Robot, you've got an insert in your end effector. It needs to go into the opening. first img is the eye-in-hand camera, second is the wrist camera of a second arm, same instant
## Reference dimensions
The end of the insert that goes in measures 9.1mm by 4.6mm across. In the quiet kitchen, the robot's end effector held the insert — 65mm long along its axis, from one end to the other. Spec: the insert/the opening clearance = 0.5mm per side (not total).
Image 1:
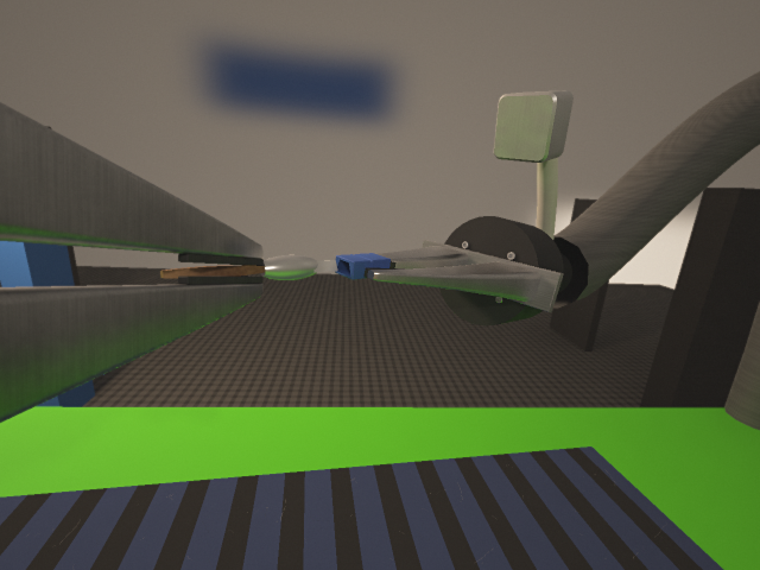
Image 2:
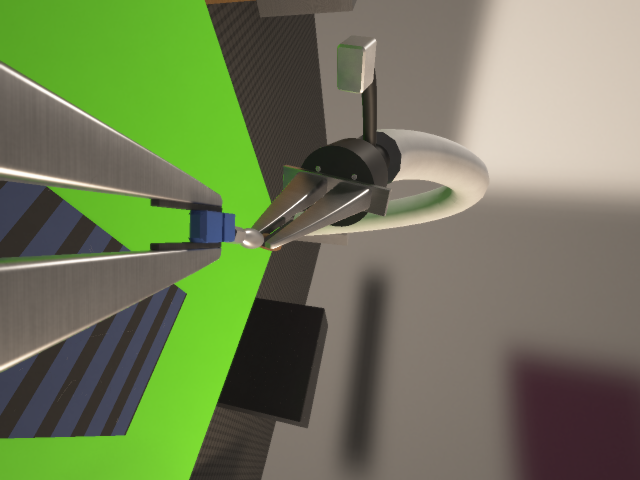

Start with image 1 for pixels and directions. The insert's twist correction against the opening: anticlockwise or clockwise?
The twist correction is clockwise.

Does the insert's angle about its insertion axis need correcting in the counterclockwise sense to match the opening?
No.

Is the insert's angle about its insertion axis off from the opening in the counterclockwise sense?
Yes.

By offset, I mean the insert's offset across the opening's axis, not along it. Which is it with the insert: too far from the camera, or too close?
Too far from the camera, 3 mm.

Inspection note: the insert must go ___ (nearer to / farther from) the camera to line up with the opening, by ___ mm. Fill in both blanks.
Nearer to, 3 mm

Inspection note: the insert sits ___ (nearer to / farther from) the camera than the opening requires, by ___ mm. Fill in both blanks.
Farther from, 3 mm

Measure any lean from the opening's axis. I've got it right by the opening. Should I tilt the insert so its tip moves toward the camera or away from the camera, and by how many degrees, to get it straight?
Tip away from the camera, 5.8°

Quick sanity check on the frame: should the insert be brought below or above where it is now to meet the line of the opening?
Below

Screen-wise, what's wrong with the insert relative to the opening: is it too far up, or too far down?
It's too far up on the screen.

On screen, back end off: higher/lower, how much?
Higher, 1.7°
